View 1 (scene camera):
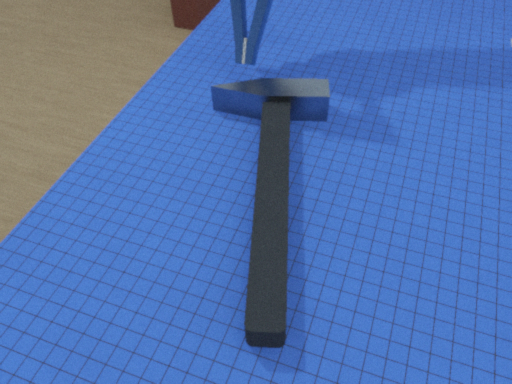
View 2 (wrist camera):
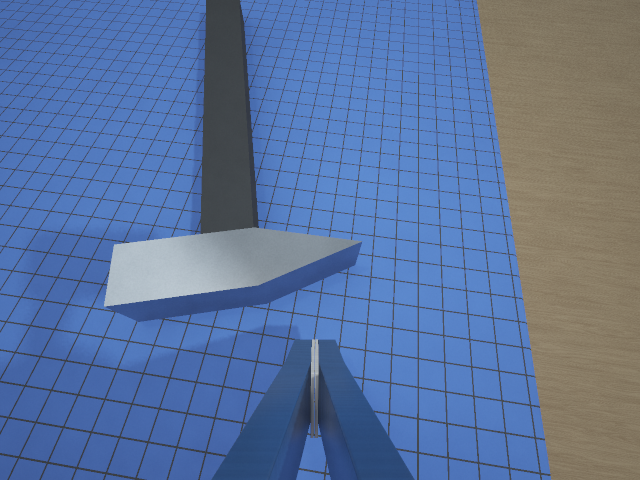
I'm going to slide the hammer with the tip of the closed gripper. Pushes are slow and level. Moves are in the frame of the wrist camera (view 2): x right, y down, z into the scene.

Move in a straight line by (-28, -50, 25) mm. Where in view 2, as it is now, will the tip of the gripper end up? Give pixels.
(257, 242)

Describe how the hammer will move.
It slides, and turns counterclockwise by about 20° (seen from above).

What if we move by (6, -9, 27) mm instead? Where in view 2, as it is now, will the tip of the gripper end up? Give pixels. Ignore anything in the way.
(328, 324)

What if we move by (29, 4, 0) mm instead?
(388, 377)

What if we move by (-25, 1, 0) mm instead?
(251, 368)
